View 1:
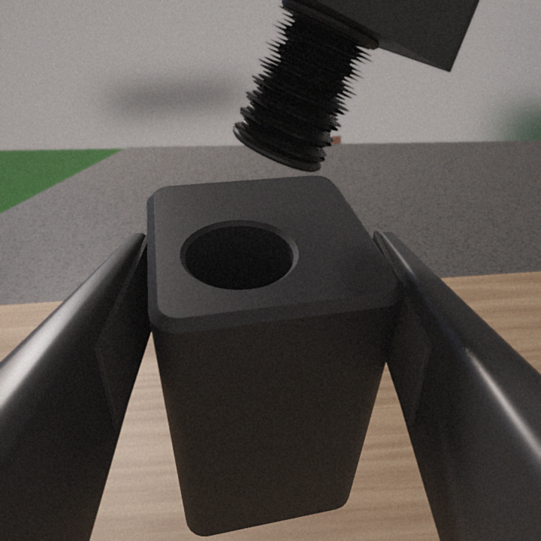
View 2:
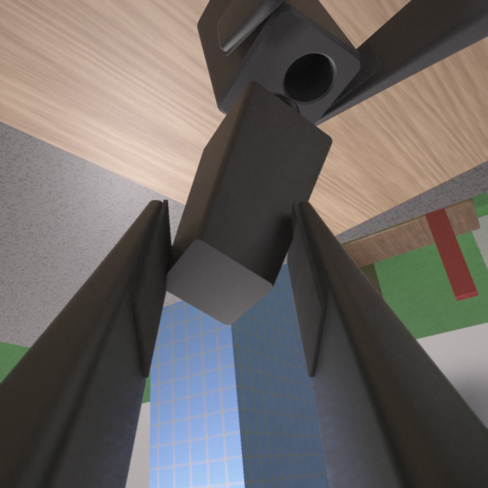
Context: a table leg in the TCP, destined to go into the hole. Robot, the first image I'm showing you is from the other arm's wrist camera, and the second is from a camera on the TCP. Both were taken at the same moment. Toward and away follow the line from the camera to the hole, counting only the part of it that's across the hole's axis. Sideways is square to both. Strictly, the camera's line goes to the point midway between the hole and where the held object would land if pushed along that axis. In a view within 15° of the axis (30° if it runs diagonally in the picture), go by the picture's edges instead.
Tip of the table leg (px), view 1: (276, 151)
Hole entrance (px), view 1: (239, 251)
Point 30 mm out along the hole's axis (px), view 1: (236, 36)
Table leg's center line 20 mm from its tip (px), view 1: (331, 22)
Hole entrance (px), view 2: (309, 79)
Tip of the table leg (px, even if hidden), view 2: (276, 116)
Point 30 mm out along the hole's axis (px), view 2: (339, 133)
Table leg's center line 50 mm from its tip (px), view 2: (242, 209)
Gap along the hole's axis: 10.5 mm
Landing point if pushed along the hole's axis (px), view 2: (269, 98)
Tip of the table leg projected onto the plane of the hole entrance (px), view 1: (273, 207)
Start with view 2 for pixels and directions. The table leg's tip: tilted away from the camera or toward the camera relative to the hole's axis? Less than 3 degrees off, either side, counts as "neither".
Away
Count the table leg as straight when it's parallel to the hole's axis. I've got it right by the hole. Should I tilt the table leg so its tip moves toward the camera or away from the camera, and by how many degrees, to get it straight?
Tip toward the camera, 18.2°
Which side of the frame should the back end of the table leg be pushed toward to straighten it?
Right
